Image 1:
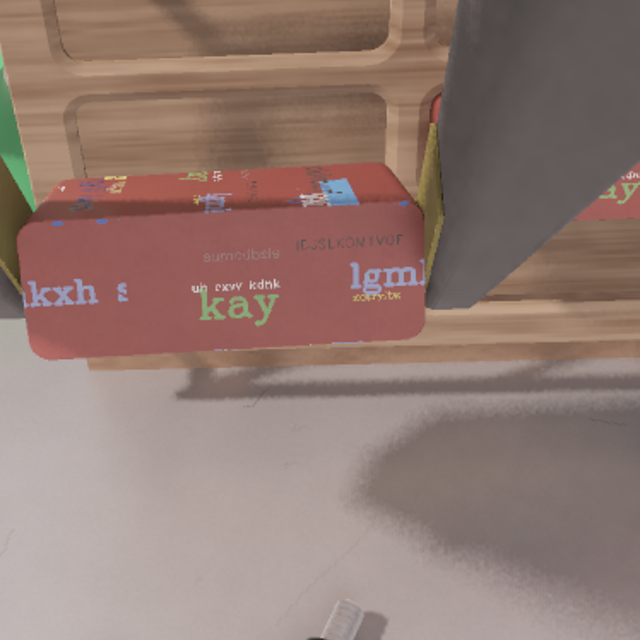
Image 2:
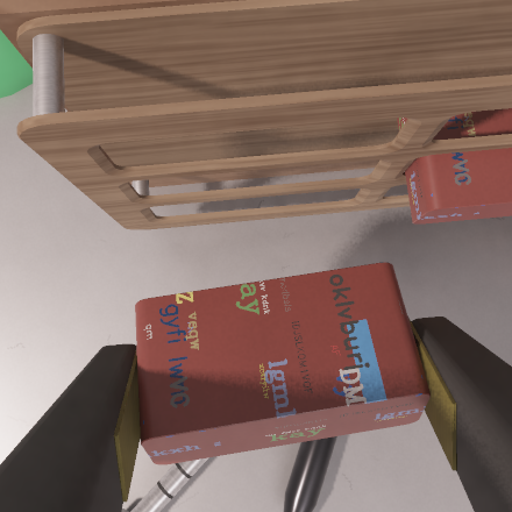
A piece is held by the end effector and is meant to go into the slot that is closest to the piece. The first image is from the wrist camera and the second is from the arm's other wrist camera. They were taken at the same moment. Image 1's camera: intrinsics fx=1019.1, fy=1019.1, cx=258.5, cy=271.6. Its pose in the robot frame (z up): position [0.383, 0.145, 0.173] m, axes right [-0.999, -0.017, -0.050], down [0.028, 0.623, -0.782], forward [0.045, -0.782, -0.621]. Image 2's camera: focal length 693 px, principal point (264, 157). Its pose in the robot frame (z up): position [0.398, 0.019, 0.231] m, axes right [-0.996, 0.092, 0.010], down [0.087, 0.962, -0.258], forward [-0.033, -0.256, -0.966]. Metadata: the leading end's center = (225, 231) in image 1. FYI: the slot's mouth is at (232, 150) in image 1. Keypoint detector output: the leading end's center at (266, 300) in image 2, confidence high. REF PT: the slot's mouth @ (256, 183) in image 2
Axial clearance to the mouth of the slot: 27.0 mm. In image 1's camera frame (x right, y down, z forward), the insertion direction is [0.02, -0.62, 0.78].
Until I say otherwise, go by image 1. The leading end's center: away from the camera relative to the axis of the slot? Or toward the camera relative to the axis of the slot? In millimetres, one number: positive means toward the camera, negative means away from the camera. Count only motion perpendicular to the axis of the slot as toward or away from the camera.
1.2
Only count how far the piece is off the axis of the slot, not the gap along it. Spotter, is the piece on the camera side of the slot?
Yes
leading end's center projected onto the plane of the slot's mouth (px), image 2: (255, 182)
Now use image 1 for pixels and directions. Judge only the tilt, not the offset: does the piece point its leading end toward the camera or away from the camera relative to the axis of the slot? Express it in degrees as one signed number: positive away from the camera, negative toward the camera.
22
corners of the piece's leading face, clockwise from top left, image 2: (132, 300), (394, 259), (384, 300), (148, 337)
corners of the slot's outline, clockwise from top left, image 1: (71, 105), (388, 93), (385, 193), (89, 203)
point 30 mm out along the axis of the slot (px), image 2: (268, 314)
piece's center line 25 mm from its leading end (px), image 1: (224, 275)
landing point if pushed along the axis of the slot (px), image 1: (231, 144)
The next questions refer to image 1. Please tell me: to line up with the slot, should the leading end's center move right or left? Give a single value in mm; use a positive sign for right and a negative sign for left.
0.2
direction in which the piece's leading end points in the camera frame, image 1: [-0.02, -0.29, 0.96]
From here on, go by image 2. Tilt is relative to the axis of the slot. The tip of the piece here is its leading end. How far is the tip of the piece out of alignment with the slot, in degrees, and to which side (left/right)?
4 degrees, left
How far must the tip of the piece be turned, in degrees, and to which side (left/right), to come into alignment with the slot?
4 degrees, right
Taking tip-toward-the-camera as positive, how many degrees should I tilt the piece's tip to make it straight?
22 degrees
